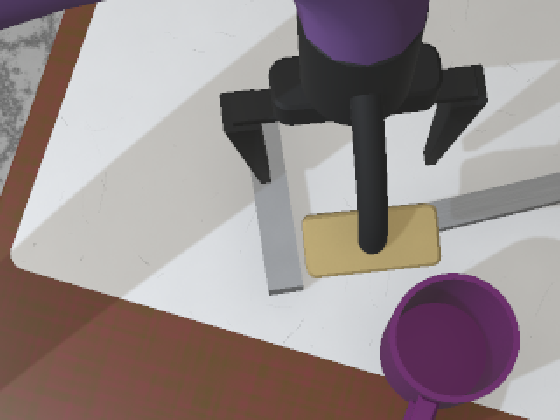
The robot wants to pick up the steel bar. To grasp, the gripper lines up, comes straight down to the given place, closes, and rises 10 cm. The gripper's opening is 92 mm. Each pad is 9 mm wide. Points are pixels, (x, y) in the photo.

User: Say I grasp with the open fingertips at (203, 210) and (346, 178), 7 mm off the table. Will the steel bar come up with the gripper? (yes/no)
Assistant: yes
